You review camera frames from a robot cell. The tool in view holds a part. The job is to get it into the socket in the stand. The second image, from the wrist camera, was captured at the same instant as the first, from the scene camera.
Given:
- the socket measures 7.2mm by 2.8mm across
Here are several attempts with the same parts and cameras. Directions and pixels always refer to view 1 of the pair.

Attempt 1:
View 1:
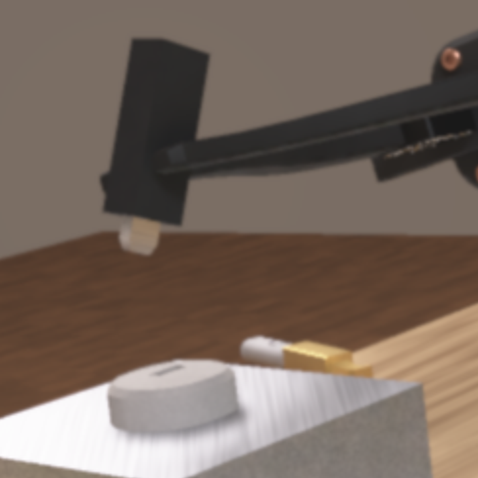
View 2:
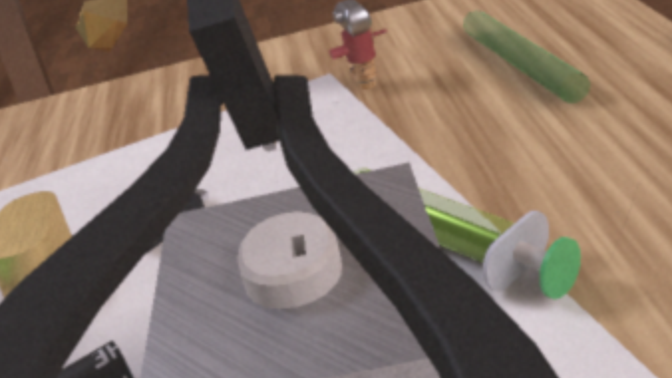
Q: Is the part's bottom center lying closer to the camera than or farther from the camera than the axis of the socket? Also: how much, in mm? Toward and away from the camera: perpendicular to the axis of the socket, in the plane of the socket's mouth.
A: Closer, 3.0 mm
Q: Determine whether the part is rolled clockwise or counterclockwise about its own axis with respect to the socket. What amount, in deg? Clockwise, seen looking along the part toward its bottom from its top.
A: 0°
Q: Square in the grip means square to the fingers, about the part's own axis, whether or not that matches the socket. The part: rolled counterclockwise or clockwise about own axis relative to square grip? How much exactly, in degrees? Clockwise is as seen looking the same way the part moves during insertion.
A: Counterclockwise, 5°
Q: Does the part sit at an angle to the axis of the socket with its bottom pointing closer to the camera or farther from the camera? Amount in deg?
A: Closer, 11°

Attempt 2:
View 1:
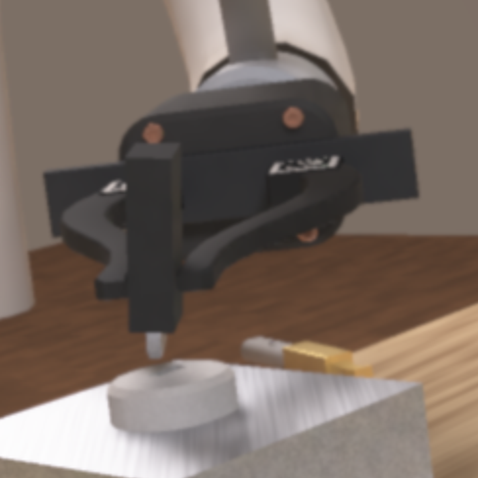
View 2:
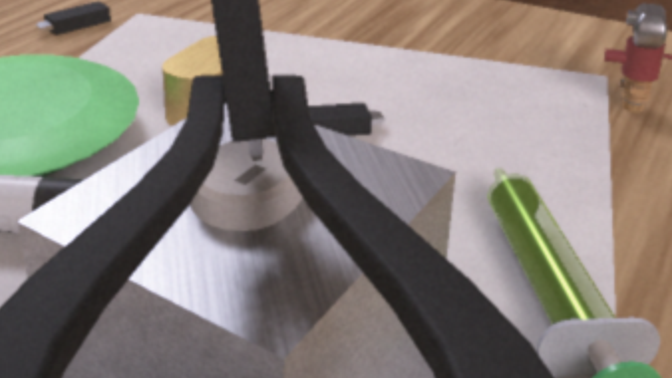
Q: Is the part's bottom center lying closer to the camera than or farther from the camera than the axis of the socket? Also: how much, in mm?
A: Closer, 1.2 mm
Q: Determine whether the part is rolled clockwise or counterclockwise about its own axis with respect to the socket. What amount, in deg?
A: Counterclockwise, 36°
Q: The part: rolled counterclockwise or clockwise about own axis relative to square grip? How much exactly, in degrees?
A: 0°
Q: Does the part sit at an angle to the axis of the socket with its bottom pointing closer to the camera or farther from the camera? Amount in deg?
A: Farther, 7°

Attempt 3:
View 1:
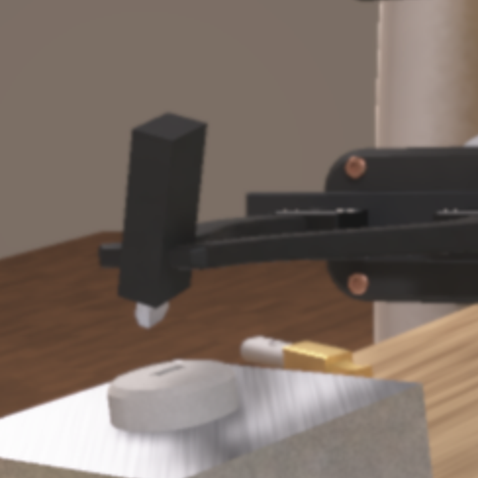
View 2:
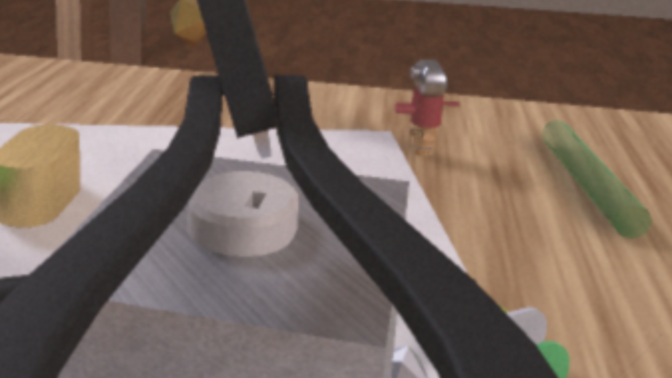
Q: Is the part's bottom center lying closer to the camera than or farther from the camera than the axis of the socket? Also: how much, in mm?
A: Farther, 0.2 mm
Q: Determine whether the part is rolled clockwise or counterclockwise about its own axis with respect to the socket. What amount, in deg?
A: Counterclockwise, 14°
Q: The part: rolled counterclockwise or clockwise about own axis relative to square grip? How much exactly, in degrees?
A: Clockwise, 1°
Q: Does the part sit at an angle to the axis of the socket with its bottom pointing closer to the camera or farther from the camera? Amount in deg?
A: Farther, 15°

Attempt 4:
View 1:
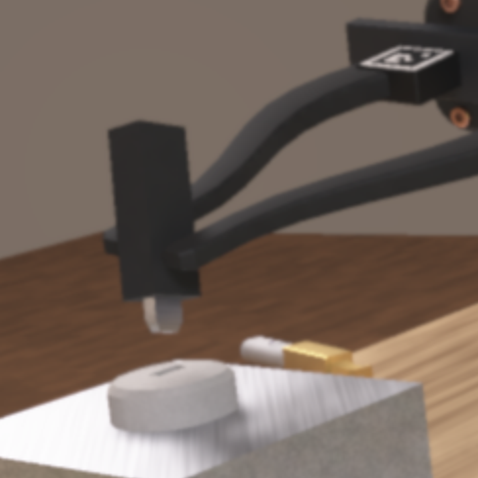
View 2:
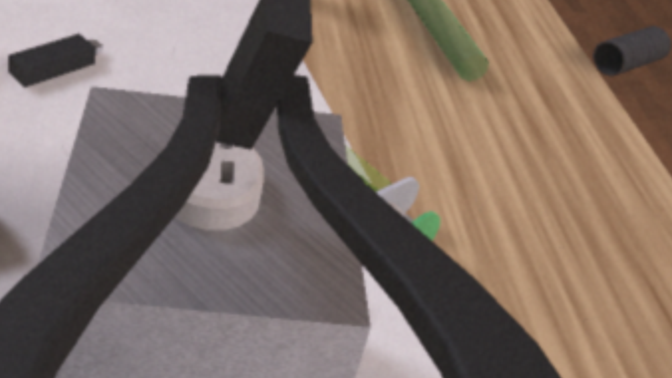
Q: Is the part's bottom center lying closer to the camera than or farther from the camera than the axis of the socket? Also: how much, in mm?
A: Closer, 2.2 mm
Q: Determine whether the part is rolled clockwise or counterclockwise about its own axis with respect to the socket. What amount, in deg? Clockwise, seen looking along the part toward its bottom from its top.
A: Counterclockwise, 3°
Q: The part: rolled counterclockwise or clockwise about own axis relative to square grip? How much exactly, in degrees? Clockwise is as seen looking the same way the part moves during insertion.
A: Clockwise, 1°
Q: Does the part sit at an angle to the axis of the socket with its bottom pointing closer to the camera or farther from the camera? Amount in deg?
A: Closer, 18°

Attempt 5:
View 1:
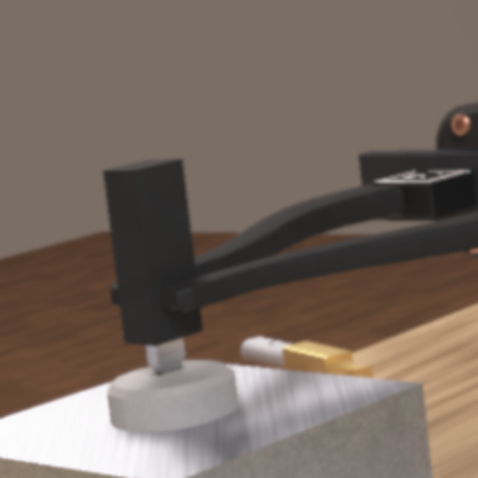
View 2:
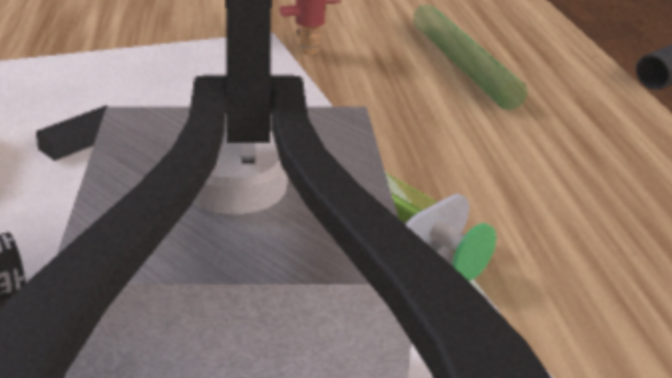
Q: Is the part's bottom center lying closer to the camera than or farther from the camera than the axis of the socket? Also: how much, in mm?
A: 0.0 mm
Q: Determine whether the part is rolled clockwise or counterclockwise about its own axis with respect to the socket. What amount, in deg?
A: 0°
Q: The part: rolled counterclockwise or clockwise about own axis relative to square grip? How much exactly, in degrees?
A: 0°
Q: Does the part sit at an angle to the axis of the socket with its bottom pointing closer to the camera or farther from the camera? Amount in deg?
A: 0°

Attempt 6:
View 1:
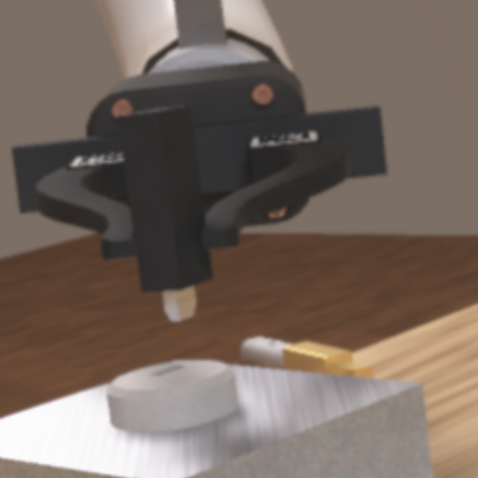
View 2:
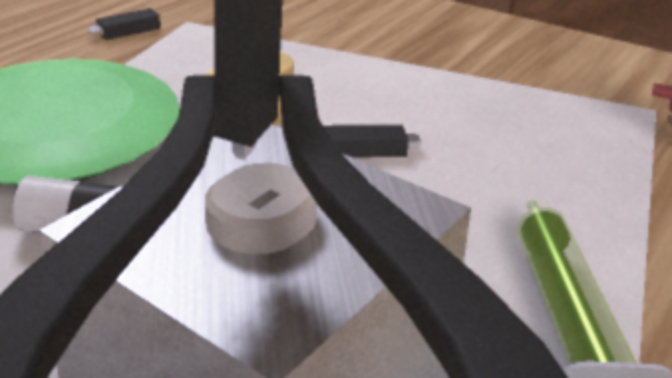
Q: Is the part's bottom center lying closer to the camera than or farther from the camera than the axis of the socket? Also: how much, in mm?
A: Closer, 2.1 mm
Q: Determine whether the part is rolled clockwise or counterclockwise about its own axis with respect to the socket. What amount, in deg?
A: Counterclockwise, 16°
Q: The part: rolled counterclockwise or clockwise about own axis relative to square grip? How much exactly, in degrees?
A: Clockwise, 25°
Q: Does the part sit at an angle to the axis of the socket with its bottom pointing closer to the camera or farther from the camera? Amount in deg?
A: Closer, 3°
